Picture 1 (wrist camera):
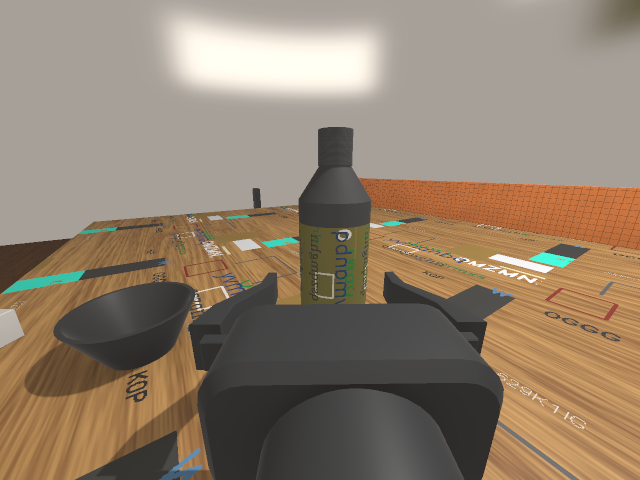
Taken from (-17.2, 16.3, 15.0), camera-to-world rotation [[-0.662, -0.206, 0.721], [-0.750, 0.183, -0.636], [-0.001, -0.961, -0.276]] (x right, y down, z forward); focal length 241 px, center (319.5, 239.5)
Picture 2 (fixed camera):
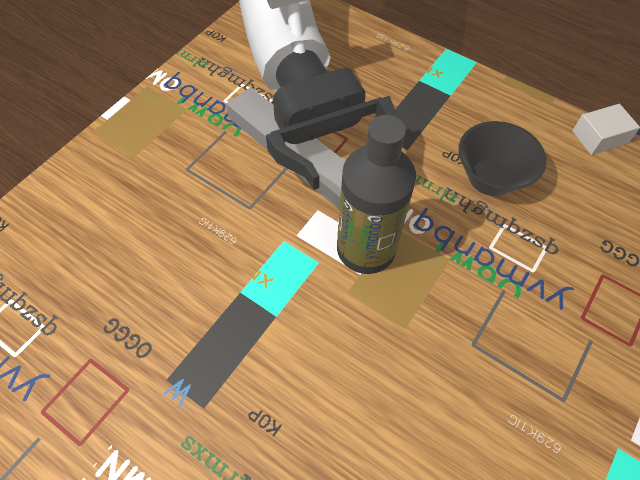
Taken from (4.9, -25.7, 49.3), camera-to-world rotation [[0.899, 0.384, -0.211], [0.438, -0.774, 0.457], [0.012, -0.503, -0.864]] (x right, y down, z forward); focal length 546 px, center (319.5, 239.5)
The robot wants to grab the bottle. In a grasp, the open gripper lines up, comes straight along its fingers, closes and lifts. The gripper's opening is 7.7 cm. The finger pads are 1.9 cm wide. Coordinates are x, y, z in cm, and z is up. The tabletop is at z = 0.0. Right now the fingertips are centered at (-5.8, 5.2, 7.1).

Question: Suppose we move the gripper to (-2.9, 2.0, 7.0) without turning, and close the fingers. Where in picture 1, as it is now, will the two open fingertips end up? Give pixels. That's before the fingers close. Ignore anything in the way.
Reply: (290, 263) and (376, 263)

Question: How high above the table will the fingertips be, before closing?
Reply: 7.0 cm

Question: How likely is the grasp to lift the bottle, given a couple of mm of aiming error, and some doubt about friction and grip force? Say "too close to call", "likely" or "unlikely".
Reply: likely

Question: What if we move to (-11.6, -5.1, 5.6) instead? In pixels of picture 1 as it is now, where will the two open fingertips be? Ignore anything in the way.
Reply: (422, 287) and (513, 286)

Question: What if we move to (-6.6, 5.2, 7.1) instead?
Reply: (283, 288) and (394, 287)

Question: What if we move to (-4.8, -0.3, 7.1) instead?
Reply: (324, 262) and (409, 262)

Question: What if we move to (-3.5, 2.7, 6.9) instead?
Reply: (288, 269) and (378, 268)
